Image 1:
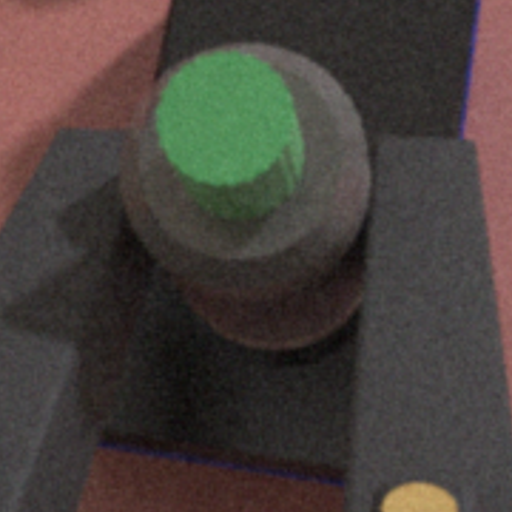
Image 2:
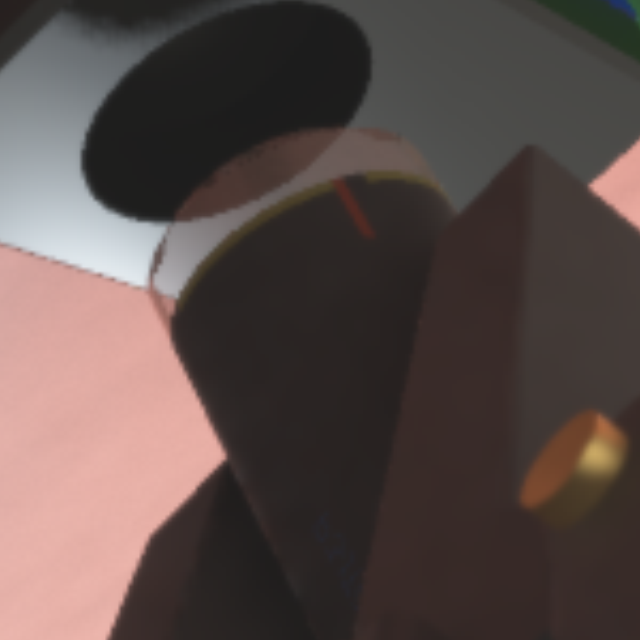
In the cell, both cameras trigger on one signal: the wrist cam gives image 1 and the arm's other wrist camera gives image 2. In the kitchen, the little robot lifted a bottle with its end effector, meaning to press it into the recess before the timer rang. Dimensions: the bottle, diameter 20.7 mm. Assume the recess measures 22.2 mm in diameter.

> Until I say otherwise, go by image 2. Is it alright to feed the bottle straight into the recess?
Yes. It's lined up and straight, so push it straight in.
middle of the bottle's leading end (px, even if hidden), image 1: (278, 250)
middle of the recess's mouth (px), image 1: (282, 264)
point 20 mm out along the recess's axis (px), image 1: (266, 226)
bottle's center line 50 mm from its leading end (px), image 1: (227, 124)
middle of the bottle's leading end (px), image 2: (279, 212)
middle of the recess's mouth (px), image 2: (230, 115)
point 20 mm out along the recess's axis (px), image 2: (351, 330)
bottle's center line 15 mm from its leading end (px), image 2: (373, 382)
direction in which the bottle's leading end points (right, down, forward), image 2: [-0.47, -0.68, 0.57]
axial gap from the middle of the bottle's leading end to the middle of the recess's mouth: 9 mm
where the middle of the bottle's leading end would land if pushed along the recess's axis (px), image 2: (225, 117)
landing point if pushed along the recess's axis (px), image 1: (285, 266)
